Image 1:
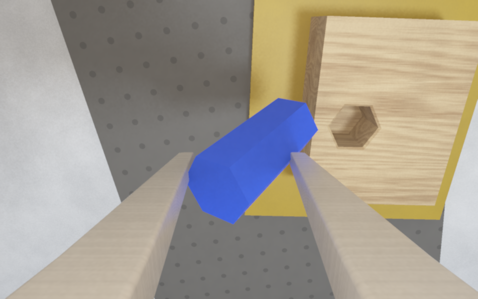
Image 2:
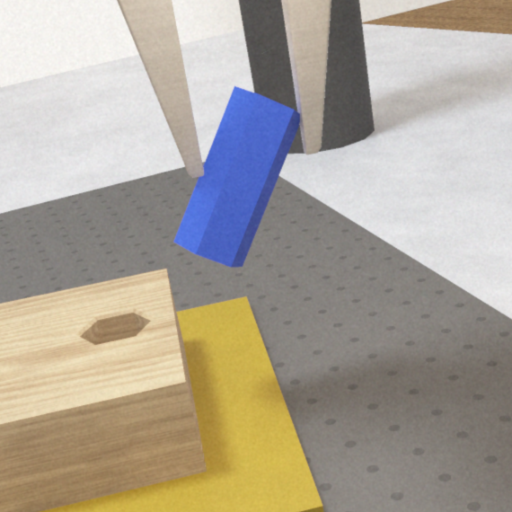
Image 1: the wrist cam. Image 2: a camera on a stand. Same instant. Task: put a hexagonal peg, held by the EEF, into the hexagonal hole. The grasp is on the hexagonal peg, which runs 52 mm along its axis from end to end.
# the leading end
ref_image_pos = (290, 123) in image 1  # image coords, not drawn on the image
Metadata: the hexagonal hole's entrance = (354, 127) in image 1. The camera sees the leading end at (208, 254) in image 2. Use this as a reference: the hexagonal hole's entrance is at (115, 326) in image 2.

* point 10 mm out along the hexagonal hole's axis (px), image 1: (362, 134)
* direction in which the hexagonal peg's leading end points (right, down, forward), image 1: [0.55, -0.44, 0.71]
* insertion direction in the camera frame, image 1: [-0.01, -0.37, 0.93]
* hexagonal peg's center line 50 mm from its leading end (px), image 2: (267, 106)
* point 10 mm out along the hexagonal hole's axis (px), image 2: (107, 298)
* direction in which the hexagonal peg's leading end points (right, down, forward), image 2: [-0.38, 0.92, 0.14]
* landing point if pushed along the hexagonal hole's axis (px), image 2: (220, 312)
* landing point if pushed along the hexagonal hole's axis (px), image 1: (283, 110)

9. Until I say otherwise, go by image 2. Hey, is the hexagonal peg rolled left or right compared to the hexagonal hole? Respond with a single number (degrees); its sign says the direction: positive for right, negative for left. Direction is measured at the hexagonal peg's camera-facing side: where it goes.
+2

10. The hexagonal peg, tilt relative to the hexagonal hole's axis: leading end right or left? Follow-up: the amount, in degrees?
left, 34°

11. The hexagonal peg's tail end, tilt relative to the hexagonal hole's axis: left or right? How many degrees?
right, 34°

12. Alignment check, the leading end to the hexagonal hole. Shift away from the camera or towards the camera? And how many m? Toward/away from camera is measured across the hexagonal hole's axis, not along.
away, 0.0086 m

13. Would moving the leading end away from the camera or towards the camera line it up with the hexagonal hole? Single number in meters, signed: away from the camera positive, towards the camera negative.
+0.0086

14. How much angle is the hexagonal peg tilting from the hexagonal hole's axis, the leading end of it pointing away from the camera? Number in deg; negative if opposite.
-10

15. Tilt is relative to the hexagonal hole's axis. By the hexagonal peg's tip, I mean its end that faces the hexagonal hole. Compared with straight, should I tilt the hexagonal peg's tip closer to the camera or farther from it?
Farther from the camera.

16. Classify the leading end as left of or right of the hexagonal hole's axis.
right

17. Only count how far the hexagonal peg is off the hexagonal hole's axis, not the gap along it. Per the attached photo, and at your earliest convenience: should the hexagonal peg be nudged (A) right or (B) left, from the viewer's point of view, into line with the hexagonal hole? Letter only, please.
B
